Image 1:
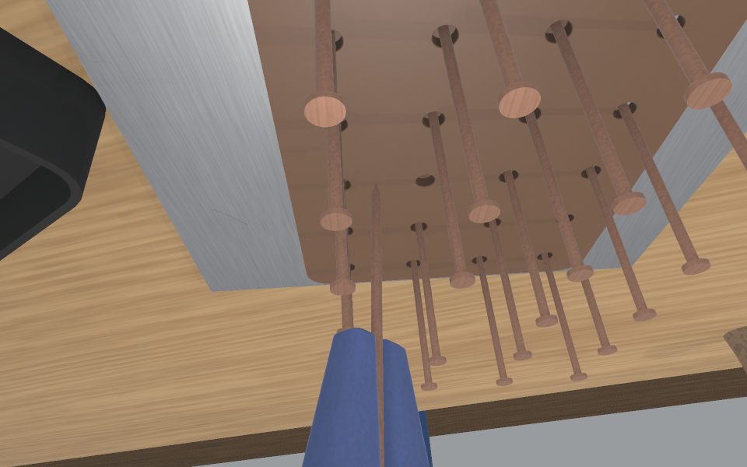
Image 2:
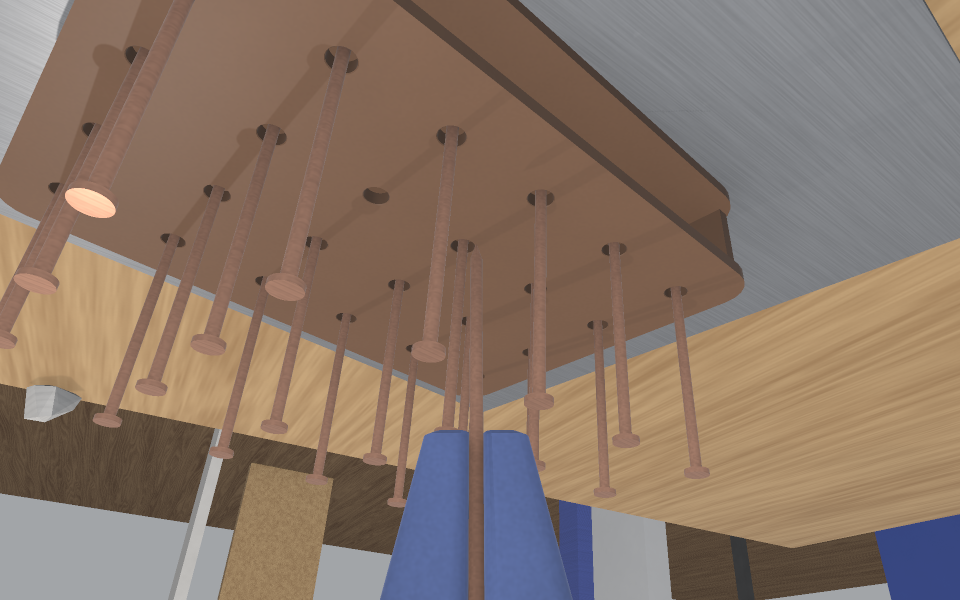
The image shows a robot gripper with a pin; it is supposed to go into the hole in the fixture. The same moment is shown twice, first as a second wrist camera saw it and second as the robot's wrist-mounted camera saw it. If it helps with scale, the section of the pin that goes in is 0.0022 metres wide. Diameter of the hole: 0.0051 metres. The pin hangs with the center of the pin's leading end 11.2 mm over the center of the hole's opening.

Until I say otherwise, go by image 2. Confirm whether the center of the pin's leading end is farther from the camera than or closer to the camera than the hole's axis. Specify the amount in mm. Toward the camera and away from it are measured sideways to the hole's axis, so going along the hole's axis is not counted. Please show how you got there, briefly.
Image 2: tip at x=476, y=245, hole at x=376, y=196
Image 1: tip at x=375, y=183, hole at x=425, y=180
Let g be the gap along the axis, d the offset away from image 2's camera, and s the offset to the right in image 2
s ≈ 19.9 mm
In image 2 it looks 5.2 mm out along the axis: 0.77 g + 0.63 d - 0.06 s = 5.2
In image 1 it looks -11.4 mm across the axis (right is positive): 0.91 d - 0.41 s = -11.4
Solving: g = 11.2 mm, d = -3.6 mm
So: Closer, 3.6 mm

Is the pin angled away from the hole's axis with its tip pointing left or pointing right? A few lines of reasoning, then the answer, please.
Tip at x=476, y=245
50 mm back along its center line: x=476, y=518
If it were straight, that would be at x=456, y=521
The difference has a component of 17.8 px right
At about 6.86 px/mm, that's 17.8 / 6.86 = 2.6 mm
Its back end leans asin(2.6 / 50) = 3° that way, so its tip points left
So: Left

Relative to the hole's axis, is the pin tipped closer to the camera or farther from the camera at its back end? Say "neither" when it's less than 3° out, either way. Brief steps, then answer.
If it were straight, the pin would be seen about 54° from end-on
It's seen about 52° from end-on
Its back end leans 54 - 52 = 2° closer to the camera, so its tip points farther from the camera
So: neither

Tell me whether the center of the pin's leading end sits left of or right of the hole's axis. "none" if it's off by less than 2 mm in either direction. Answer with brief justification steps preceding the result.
Tip at x=476, y=245, hole at x=376, y=196
Gap along the axis ≈ 11.2 mm
Pushed straight in, it lands at x=479, y=198
Its miss has a component of 102.8 px right
Scale that way ≈ 5.16 px/mm
Offset = 102.8 / 5.16 = 19.9 mm
So: Right

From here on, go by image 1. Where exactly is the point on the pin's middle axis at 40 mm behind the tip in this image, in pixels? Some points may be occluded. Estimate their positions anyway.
x=377, y=346

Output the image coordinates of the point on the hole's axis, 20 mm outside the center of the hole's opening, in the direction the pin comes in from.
x=435, y=244

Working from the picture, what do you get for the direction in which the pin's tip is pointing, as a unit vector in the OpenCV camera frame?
[0.00, -0.83, 0.56]

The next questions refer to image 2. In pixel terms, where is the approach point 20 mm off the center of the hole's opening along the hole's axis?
x=361, y=281

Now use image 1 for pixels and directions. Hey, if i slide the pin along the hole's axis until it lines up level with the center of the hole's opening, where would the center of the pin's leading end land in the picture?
x=372, y=147

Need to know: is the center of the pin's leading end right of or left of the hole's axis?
Left

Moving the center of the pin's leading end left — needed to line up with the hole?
No
